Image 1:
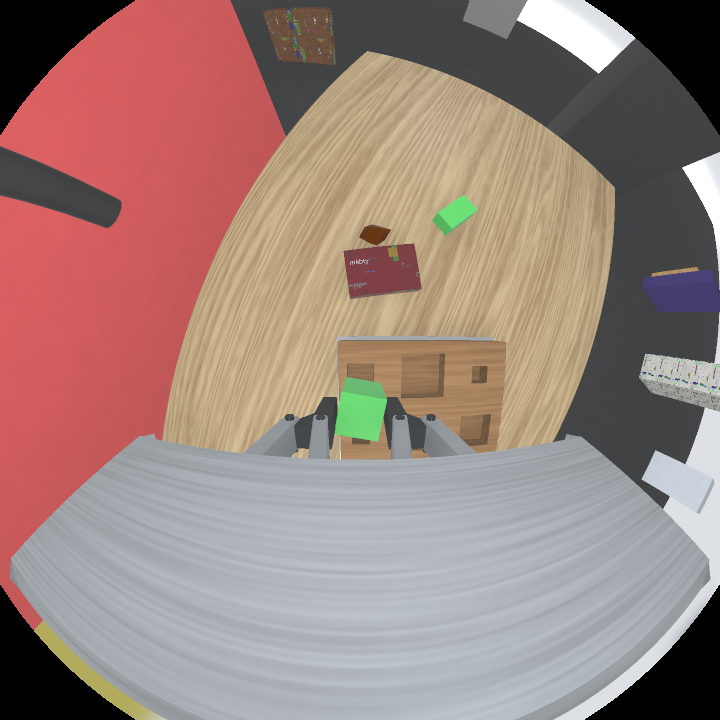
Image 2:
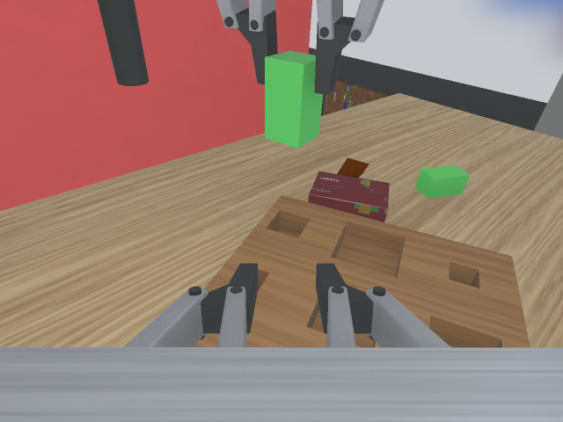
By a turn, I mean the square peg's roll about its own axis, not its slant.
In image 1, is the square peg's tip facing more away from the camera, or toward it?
away

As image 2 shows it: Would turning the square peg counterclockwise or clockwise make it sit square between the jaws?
counterclockwise

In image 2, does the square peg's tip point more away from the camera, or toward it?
away

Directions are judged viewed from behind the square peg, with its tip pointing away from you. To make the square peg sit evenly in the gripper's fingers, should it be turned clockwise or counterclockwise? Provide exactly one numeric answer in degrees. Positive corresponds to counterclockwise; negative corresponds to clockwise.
10
